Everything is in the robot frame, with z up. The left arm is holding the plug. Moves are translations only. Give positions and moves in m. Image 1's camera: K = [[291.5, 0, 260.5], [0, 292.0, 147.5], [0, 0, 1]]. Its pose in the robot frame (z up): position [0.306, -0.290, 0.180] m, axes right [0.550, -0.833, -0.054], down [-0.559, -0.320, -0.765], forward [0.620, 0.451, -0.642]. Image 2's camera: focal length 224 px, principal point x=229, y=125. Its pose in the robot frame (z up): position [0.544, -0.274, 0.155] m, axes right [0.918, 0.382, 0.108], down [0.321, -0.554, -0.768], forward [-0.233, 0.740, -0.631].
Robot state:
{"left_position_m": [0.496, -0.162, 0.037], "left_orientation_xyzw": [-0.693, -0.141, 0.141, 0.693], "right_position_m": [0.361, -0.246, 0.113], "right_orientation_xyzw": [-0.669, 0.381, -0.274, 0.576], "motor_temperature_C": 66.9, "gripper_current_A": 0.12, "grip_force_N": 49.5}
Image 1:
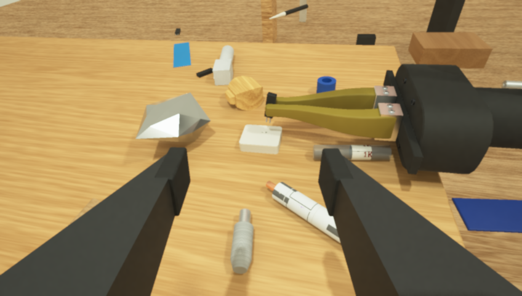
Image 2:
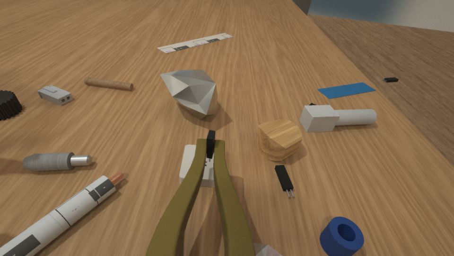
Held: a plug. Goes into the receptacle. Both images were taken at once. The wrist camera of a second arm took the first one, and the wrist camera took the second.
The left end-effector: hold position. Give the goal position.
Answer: [0.496, -0.162, 0.037]
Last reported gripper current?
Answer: 0.12 A
